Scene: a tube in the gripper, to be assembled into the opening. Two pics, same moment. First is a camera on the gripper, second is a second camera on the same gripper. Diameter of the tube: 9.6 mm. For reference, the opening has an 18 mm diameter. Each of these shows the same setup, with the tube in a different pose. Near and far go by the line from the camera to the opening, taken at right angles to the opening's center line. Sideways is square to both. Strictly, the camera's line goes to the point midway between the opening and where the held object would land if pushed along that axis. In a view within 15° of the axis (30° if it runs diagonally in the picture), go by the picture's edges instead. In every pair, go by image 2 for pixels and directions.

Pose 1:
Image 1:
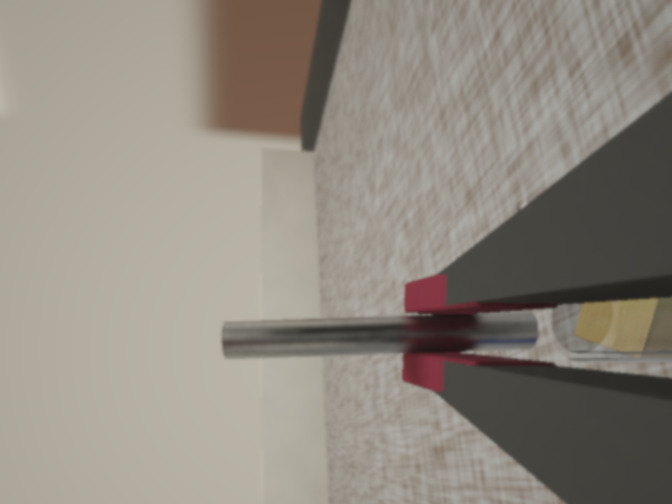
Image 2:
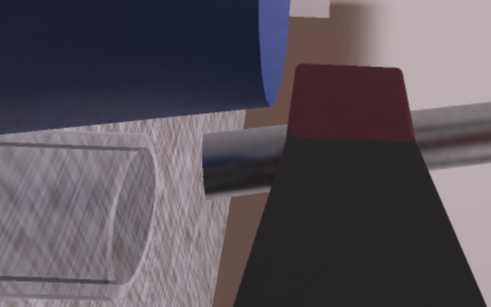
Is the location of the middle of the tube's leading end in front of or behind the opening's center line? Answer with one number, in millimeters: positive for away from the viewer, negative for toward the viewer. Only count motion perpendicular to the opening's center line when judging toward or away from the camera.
1.9

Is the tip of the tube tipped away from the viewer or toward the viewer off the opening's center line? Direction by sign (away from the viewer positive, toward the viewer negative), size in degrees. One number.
-5
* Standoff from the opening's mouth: 8.8 mm

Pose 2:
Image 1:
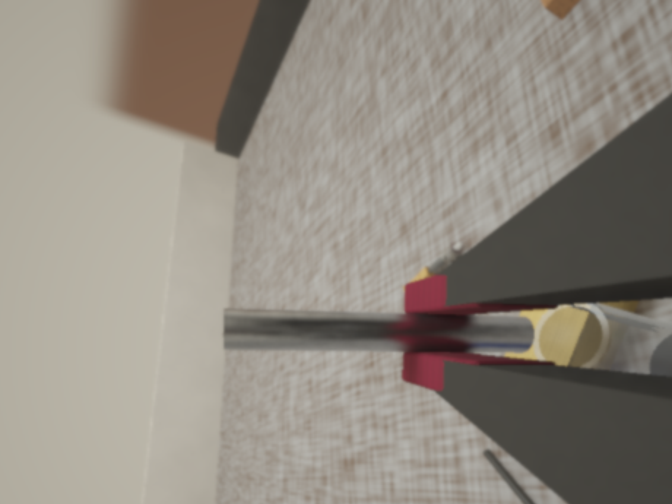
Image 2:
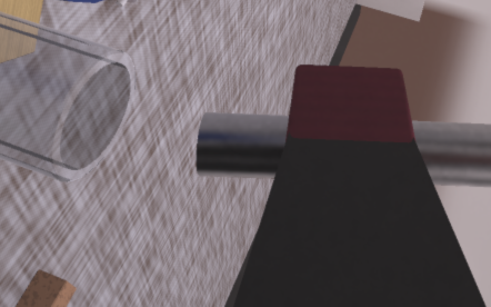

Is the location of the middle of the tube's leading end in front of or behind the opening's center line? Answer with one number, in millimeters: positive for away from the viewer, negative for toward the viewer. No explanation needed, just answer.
-1.7

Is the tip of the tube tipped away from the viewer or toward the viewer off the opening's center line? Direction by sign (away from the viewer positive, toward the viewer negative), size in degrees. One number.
-6
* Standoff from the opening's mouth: 19.1 mm

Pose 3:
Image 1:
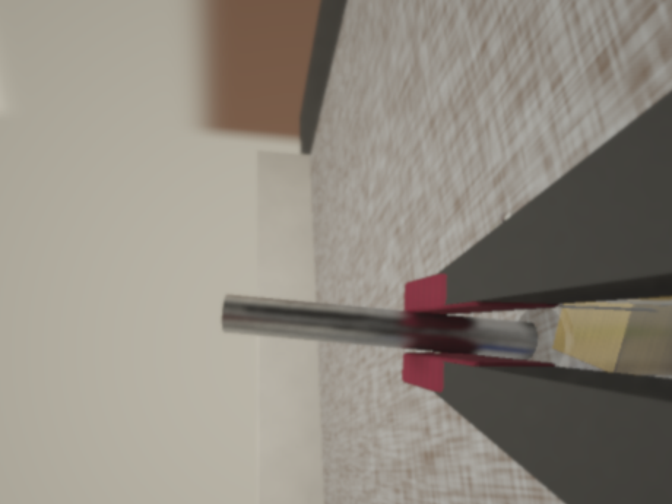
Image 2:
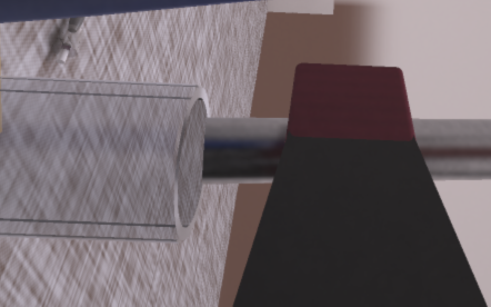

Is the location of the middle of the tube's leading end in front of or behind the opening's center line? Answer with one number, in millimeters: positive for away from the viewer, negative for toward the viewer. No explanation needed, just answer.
1.8

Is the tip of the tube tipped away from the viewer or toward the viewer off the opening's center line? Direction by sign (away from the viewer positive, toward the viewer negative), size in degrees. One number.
-10
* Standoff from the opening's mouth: 1.0 mm

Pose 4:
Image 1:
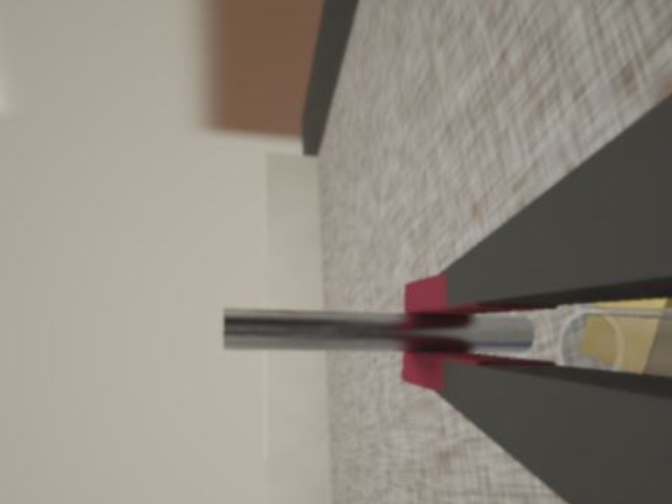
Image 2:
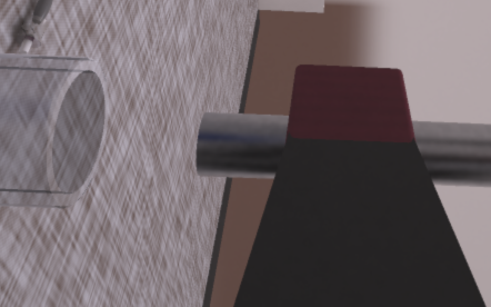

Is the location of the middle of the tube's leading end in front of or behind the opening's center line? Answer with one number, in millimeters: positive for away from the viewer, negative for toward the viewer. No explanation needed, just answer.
3.2

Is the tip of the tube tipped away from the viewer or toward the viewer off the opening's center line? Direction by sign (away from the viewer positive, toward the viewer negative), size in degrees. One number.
0
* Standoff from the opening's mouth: 17.9 mm

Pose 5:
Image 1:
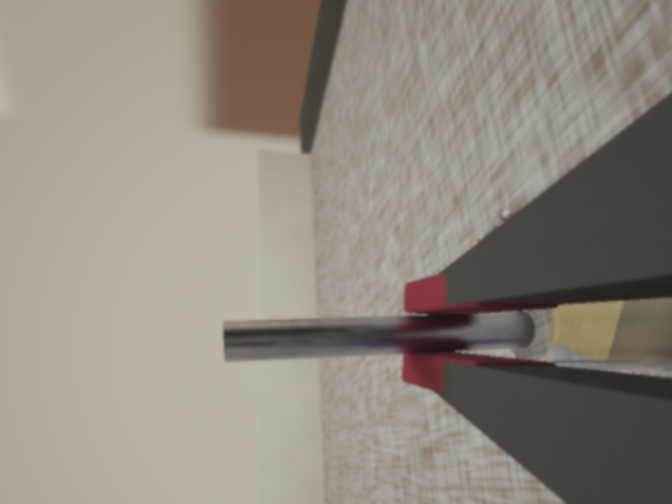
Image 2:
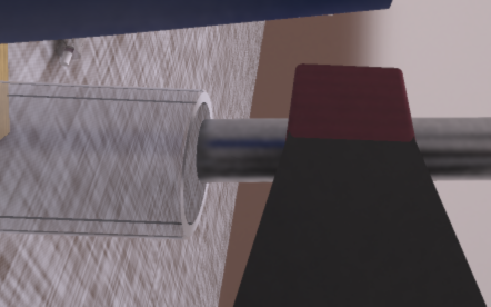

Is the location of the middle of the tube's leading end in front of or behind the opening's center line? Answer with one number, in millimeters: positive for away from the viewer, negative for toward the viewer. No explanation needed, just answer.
1.0

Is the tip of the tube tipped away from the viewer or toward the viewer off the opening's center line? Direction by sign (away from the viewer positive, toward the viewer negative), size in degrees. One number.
2
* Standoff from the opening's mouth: 0.4 mm

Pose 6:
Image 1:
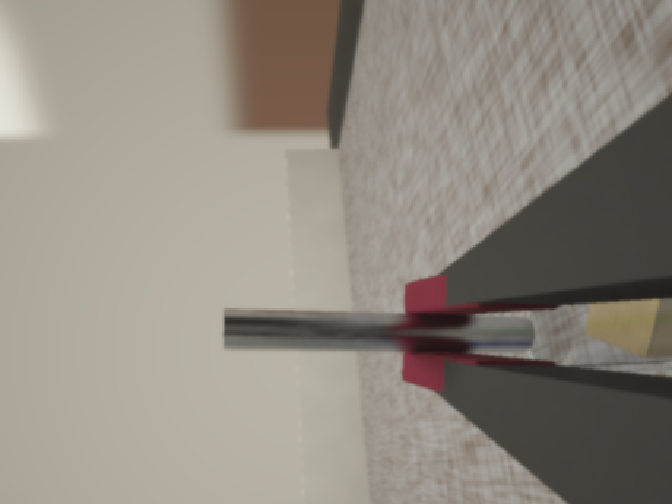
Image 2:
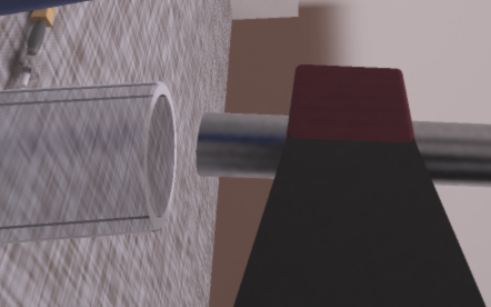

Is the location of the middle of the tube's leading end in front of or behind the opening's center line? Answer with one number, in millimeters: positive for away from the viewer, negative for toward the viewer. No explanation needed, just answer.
1.2

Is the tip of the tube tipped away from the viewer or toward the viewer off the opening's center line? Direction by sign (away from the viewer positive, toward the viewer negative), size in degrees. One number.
2
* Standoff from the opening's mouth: 6.0 mm
